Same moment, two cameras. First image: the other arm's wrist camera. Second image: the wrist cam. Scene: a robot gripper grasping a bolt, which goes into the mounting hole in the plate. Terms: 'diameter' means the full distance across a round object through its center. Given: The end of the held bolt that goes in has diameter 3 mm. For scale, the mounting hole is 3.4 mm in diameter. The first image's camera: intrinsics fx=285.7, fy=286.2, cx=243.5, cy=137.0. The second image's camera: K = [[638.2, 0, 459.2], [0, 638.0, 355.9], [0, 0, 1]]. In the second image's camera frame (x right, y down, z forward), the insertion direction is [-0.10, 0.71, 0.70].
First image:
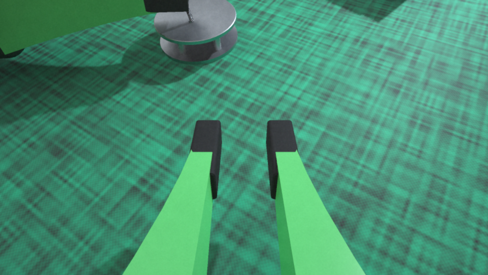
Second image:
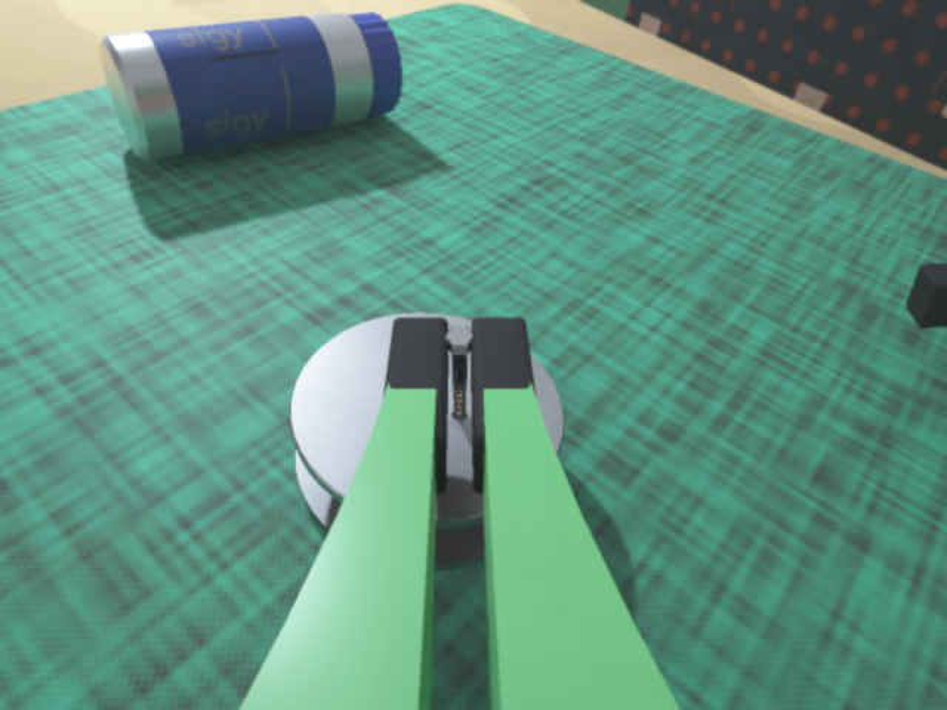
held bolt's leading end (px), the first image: (191, 20)
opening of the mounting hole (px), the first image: (190, 21)
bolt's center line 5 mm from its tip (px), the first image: (189, 13)
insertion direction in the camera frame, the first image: [0.04, 0.58, 0.81]
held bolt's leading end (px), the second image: (459, 410)
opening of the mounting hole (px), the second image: (459, 414)
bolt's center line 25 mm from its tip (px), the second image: (459, 338)
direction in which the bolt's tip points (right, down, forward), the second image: [0.00, 0.58, 0.82]
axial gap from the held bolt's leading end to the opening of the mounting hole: 0.4 mm
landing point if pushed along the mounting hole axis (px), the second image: (459, 411)
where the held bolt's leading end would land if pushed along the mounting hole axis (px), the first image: (192, 21)

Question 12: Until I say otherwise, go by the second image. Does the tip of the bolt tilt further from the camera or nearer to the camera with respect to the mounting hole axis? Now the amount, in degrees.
further, 11 deg

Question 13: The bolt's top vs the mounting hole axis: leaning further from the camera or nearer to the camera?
nearer

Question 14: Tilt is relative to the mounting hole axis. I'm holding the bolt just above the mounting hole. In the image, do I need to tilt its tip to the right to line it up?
No

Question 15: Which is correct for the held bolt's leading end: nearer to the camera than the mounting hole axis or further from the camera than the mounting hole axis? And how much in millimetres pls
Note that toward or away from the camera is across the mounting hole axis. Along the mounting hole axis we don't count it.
further, 0.9 mm

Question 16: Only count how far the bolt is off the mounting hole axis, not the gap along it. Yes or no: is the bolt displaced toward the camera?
No
